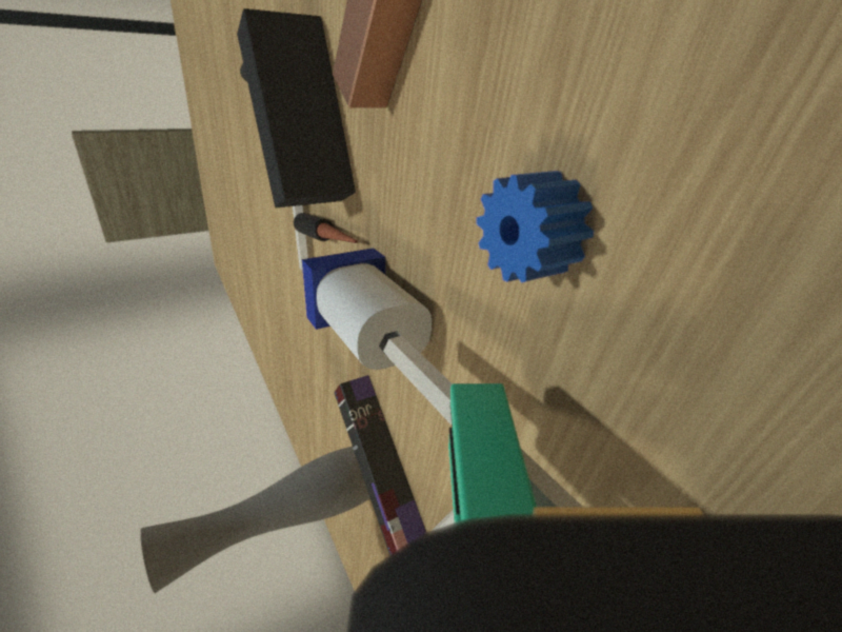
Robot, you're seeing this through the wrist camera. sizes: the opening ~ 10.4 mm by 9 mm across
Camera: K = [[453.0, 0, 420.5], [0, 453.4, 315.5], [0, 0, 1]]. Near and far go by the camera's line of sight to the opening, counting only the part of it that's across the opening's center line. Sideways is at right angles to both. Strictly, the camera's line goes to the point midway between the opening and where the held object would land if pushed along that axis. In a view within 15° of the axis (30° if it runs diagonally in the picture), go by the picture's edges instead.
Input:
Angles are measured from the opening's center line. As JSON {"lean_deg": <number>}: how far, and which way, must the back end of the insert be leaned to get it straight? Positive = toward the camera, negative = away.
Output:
{"lean_deg": -3.0}

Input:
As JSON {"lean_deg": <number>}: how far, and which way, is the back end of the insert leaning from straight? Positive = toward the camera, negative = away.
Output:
{"lean_deg": 3.0}

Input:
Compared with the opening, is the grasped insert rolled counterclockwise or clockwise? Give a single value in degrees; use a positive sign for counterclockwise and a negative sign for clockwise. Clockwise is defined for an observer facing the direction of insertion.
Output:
1.5

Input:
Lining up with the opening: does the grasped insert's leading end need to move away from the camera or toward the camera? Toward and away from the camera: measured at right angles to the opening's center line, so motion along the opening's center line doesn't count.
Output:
Away

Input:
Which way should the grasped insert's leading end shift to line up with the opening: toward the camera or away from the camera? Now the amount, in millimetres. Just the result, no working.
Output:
Away, 6.2 mm

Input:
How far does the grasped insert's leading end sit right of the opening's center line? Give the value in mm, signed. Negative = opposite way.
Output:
-0.1

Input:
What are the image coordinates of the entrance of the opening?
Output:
(391, 342)

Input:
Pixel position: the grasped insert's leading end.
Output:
(395, 347)

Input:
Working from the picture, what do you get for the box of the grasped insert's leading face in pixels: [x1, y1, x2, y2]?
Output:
[384, 336, 406, 358]

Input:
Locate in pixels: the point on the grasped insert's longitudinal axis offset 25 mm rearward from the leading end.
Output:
(432, 384)

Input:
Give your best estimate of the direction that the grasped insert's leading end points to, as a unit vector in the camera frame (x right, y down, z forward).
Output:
[-0.50, -0.40, 0.77]

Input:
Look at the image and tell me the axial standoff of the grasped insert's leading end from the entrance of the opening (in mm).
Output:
10.5 mm

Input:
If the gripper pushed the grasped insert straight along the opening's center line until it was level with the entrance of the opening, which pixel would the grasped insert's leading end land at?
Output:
(381, 333)

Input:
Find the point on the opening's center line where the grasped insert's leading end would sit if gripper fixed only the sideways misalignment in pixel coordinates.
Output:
(404, 356)

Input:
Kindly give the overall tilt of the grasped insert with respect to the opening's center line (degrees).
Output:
3.0 degrees
